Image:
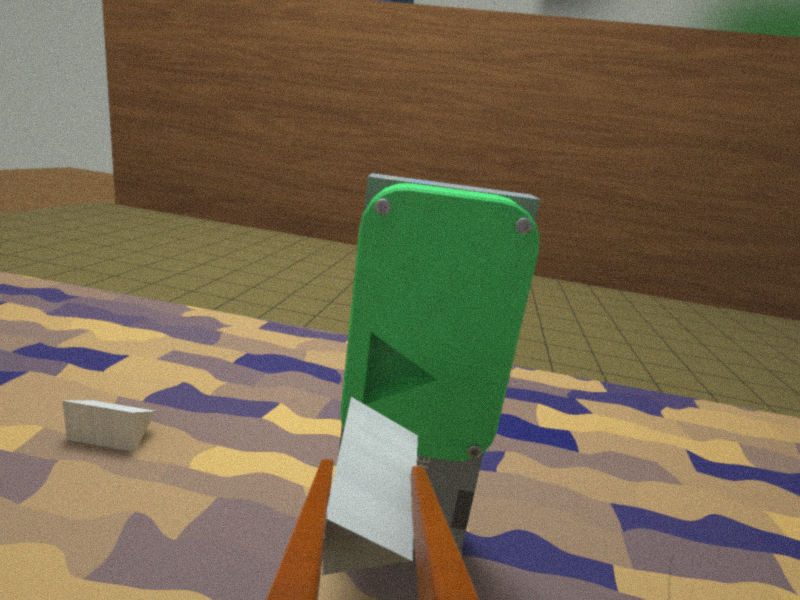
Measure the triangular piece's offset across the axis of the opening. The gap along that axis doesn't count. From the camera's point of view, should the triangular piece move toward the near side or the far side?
Toward the near side.

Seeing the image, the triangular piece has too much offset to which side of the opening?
The left

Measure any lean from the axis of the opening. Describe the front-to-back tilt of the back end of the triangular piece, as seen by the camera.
Leaning away from the camera
